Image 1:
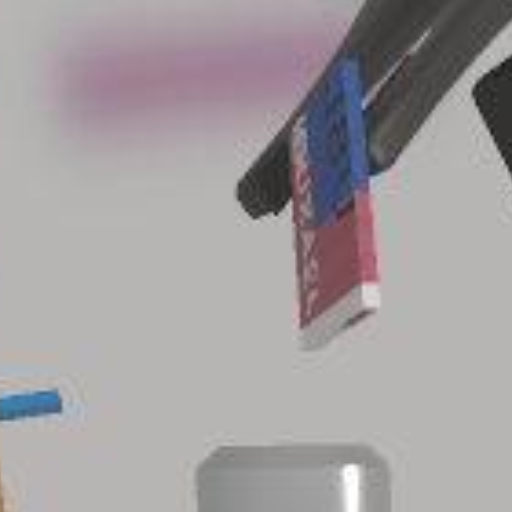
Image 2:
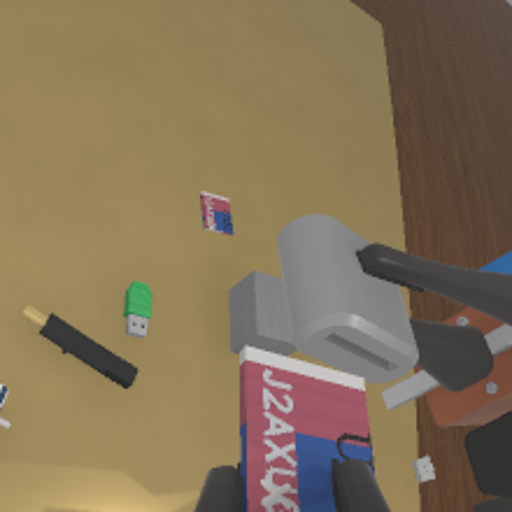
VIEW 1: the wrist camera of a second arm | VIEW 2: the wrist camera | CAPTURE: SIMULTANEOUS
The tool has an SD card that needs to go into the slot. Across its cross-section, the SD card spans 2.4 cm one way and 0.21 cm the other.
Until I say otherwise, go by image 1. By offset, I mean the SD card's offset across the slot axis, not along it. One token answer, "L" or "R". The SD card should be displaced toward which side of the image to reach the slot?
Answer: L
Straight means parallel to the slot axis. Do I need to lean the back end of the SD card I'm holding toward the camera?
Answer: Yes.
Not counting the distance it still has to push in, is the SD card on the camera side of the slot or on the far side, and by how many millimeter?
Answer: On the far side, 28.5 mm.
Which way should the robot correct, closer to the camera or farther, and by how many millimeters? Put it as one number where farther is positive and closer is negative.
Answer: -28.5 mm
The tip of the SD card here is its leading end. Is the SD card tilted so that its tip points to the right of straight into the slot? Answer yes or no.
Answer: yes
